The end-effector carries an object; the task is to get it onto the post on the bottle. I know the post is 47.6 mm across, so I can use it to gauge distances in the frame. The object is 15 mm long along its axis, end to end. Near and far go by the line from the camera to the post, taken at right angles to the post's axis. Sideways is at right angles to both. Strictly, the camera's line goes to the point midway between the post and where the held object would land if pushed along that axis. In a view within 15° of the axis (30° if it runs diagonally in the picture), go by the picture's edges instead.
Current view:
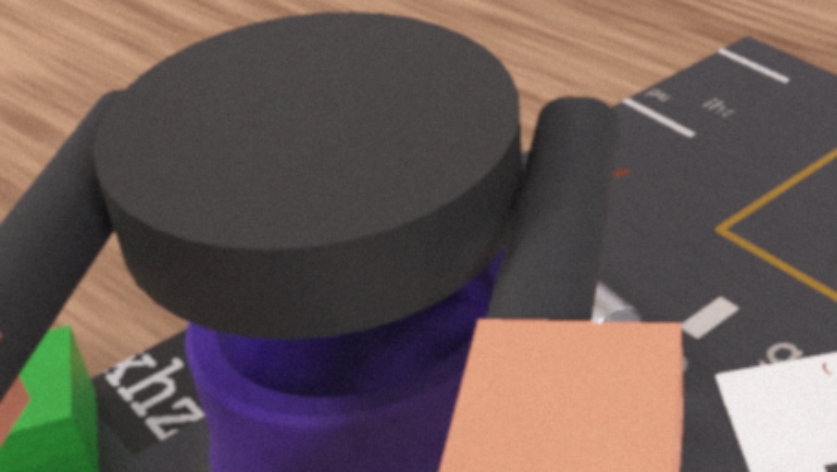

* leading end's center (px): (329, 201)
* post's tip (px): (358, 299)
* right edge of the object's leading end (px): (518, 166)
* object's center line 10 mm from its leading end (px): (320, 142)
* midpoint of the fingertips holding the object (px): (359, 117)
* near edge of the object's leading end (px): (355, 333)
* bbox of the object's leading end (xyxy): [121, 93, 523, 339]
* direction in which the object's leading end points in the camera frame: [-0.05, 0.82, 0.57]
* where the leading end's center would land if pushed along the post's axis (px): (349, 295)
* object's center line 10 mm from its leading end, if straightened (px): (317, 140)
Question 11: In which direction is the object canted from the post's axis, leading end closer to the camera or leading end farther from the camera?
farther
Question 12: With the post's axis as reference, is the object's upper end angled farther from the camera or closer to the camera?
closer
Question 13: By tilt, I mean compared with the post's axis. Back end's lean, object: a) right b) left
a
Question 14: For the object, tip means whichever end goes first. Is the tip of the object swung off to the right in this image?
No.
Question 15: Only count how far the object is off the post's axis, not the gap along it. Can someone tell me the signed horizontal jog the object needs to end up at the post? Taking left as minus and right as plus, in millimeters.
+1 mm
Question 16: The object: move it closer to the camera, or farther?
Closer
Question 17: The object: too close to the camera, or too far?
Too far
